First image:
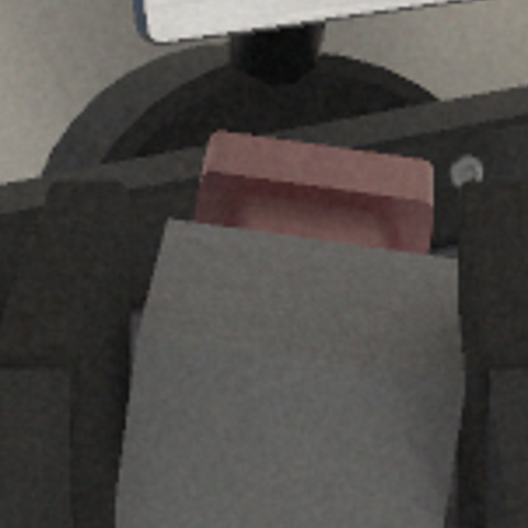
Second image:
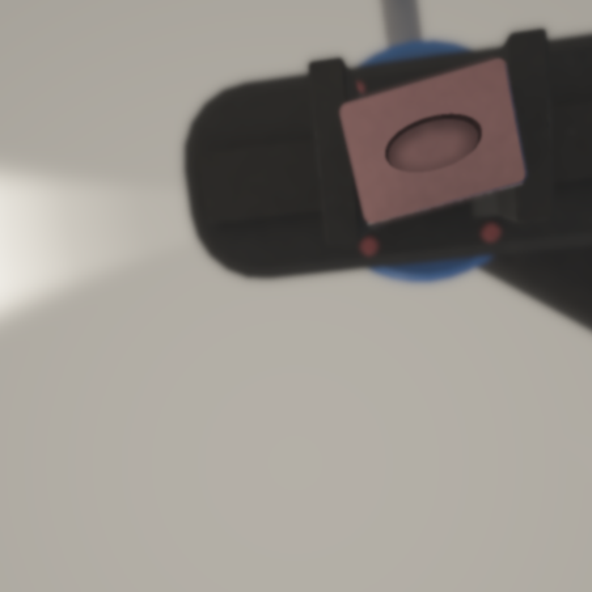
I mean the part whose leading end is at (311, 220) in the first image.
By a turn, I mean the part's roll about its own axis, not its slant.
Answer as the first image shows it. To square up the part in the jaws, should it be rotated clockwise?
No

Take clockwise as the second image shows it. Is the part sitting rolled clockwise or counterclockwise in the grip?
Counterclockwise

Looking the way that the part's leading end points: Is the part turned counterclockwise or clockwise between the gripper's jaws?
Clockwise
